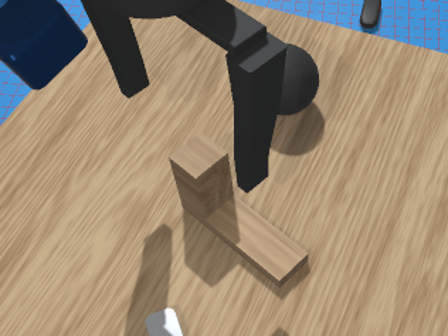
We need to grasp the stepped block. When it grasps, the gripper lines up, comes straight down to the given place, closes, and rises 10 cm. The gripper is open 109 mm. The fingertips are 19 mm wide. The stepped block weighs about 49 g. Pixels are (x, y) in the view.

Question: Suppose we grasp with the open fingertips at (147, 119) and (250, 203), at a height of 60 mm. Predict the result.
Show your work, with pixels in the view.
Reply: Way in: clear.
The fingers overlap it by 3 mm from their tips.
Width at the pads: 27 mm
Once gripped, the pads press on it head-on.
Weight: about 49 g
Center of mass: (221, 201), 18 mm horizontally from the middle of where it's gripped
The pads can hold that.
Answer: It's held firmly, and lifts cleanly.
